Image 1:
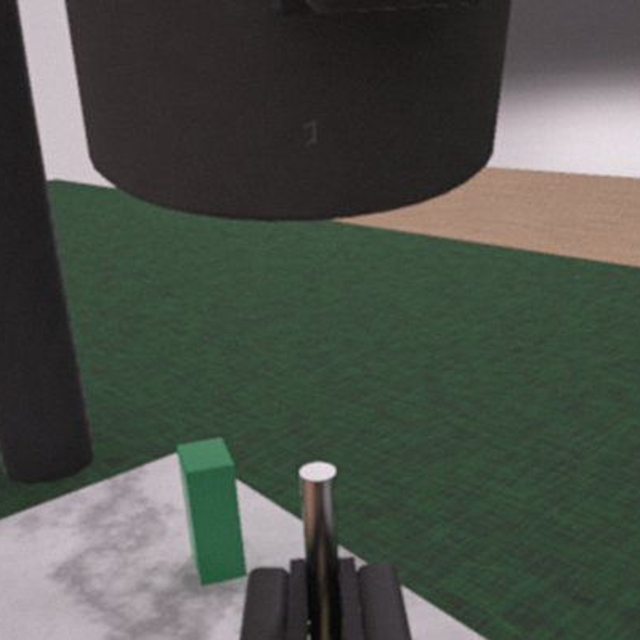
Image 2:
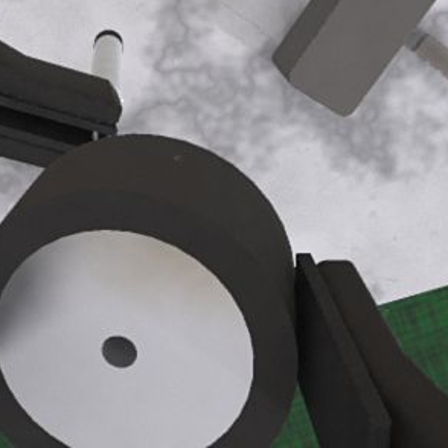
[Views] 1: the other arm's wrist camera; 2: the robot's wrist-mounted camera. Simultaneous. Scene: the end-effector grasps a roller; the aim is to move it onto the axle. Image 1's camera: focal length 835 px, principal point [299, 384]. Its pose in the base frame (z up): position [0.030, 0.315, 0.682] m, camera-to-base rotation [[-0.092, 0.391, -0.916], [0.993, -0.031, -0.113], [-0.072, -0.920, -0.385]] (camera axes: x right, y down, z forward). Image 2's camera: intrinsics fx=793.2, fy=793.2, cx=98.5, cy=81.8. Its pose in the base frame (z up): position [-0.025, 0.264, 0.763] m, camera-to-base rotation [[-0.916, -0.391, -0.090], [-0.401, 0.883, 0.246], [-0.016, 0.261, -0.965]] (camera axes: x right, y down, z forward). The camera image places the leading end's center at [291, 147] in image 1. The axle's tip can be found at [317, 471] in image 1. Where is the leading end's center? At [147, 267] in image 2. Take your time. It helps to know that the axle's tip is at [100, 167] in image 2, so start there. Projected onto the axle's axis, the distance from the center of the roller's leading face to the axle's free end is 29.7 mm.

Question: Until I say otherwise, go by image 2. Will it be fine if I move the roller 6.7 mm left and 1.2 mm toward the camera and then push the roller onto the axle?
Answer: Not yet. Swing the roller's rear end 11° right, pivoting on its leading end. Then make that move, and slide it straight on.
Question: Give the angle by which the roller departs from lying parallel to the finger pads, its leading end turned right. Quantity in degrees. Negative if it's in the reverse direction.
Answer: +11
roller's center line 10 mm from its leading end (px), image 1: [289, 29]
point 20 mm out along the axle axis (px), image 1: [308, 271]
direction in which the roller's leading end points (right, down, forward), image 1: [0.01, 0.83, 0.56]
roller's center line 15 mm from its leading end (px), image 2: [125, 333]
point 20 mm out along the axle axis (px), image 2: [96, 223]
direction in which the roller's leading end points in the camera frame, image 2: [0.22, -0.25, 0.94]
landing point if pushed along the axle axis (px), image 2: [141, 174]
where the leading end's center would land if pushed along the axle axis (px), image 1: [306, 440]
